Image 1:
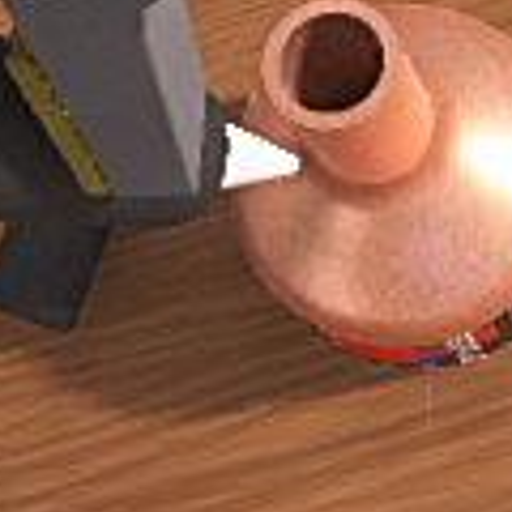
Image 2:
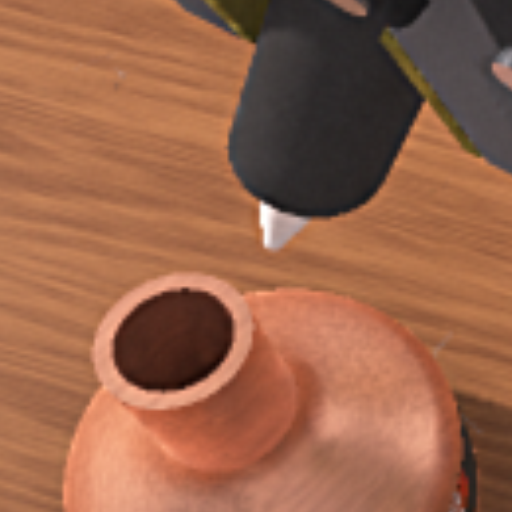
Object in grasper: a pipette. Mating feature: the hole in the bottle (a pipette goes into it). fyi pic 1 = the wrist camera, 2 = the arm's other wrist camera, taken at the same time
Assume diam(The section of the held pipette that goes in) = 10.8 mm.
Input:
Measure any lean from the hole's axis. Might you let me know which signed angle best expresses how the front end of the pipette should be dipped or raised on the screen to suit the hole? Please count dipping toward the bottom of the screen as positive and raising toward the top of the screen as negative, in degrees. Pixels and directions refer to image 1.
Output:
+11.8°
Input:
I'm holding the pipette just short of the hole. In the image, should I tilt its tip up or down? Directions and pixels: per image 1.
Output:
Down
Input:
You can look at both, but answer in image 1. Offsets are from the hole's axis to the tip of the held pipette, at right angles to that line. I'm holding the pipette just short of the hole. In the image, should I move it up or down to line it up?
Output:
up
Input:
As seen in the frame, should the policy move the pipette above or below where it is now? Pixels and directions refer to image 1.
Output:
Above
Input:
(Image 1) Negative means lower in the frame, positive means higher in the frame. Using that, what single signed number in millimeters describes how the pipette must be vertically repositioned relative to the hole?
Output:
+15.1 mm
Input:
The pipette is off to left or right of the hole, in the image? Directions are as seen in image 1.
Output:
Left
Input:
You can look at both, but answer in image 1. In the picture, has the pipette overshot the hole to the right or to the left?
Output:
It has overshot to the left.
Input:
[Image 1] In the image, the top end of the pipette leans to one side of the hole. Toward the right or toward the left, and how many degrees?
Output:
Toward the left, 18.1°
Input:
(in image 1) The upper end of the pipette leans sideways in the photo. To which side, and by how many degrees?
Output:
Left, 18.1°
